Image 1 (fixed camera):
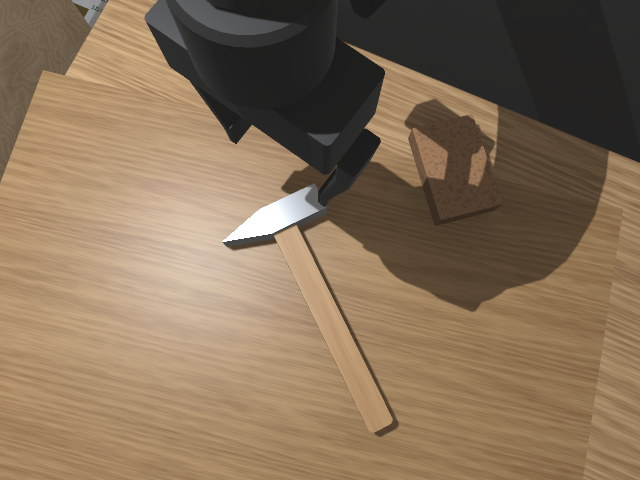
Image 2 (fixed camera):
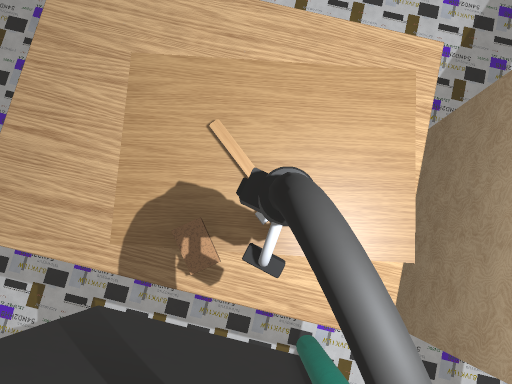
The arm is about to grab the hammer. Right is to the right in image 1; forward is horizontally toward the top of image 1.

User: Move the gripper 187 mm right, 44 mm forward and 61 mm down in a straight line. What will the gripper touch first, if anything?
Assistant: Nothing
